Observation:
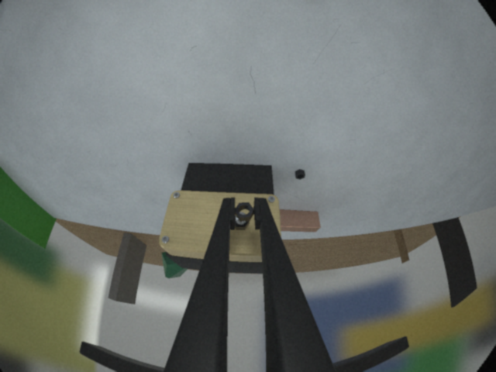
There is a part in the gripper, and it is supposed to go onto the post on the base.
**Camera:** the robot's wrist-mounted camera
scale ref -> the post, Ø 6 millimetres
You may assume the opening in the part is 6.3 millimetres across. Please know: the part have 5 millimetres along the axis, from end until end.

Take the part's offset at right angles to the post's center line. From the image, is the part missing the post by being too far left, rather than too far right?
No

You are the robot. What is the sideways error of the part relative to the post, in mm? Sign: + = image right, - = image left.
+2.2 mm

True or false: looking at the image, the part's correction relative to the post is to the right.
False
